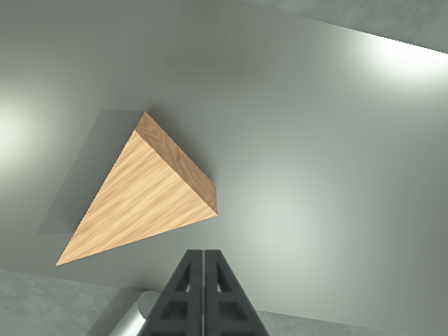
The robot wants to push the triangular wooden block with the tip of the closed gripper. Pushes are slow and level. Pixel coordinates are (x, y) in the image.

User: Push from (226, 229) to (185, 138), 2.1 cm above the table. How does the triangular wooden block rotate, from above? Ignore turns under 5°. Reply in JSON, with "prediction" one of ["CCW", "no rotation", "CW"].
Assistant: {"prediction": "CCW"}

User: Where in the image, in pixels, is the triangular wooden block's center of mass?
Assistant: (138, 193)

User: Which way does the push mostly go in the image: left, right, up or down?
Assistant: up
